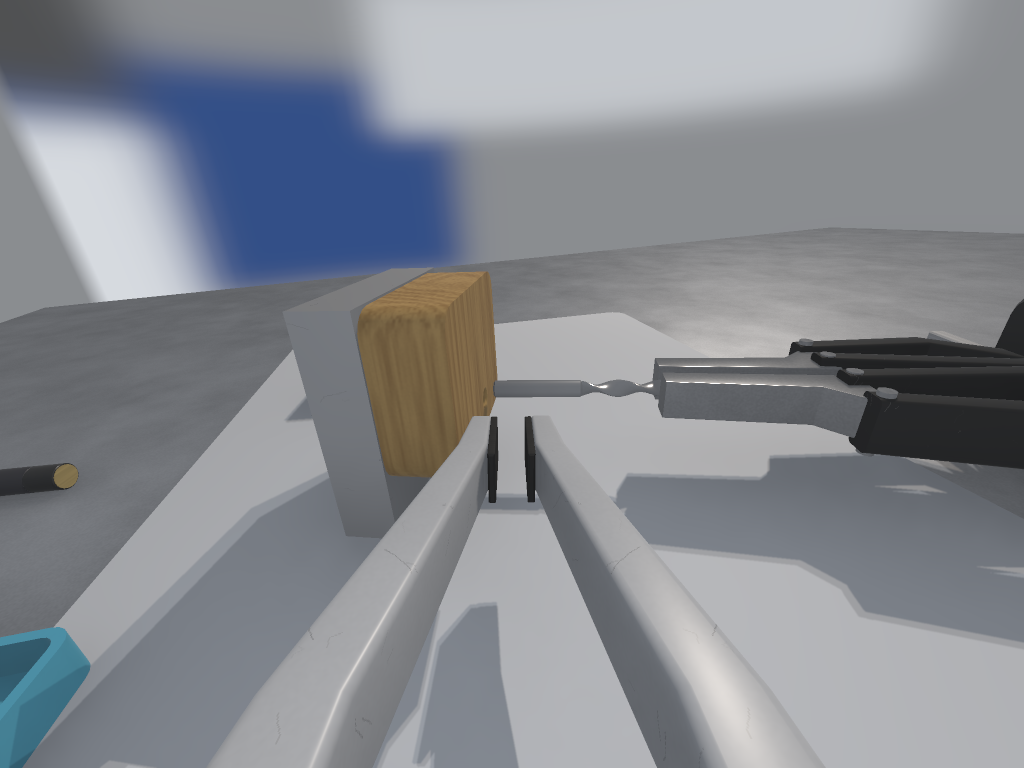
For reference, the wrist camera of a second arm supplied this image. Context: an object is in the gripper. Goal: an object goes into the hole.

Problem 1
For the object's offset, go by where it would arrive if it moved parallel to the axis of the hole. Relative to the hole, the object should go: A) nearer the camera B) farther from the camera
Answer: A

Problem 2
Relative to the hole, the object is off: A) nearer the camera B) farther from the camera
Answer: B

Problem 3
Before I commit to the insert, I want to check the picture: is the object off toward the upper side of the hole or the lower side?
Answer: It's off toward the upper side in the picture.

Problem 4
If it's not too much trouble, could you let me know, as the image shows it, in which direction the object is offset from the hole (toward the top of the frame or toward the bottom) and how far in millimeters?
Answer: Toward the top of the frame, 3.6 mm
